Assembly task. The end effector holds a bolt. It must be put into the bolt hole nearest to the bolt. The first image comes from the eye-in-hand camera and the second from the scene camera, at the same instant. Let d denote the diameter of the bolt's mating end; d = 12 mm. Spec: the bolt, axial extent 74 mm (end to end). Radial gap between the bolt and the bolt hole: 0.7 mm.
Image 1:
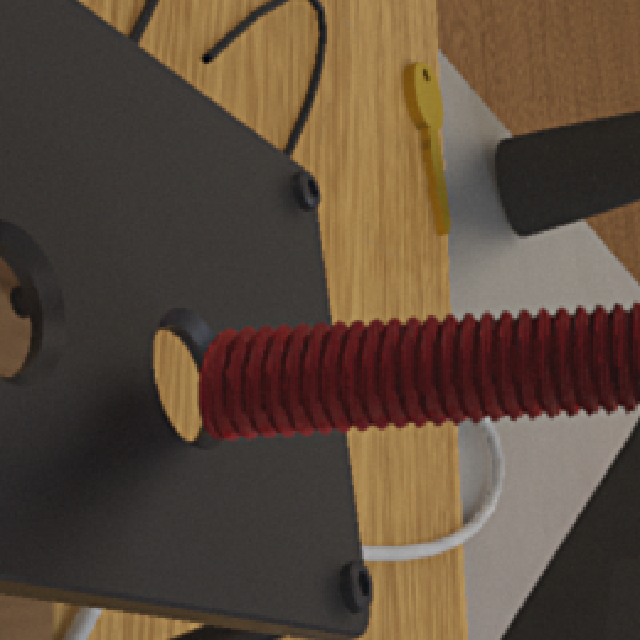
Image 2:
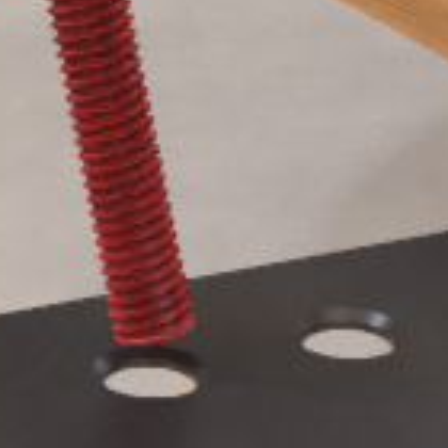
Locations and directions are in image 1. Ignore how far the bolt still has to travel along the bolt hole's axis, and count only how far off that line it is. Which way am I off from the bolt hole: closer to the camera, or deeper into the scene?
Closer to the camera.
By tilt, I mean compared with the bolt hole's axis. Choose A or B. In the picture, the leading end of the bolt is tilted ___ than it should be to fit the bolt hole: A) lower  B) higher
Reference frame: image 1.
B
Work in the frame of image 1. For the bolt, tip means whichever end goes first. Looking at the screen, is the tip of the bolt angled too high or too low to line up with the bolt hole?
Too high
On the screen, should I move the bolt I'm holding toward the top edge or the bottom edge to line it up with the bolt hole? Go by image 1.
top
